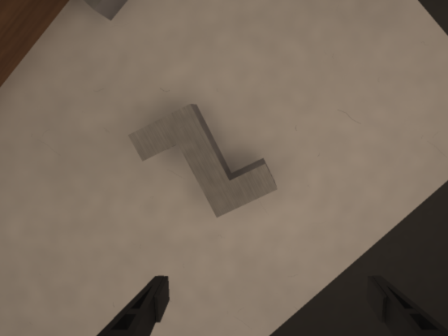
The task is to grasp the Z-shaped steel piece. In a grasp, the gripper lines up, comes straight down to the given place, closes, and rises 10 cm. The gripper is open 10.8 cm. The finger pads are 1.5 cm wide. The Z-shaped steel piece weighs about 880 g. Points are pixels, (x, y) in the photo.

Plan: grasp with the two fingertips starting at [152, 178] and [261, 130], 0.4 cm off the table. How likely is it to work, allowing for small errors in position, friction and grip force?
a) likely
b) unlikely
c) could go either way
a
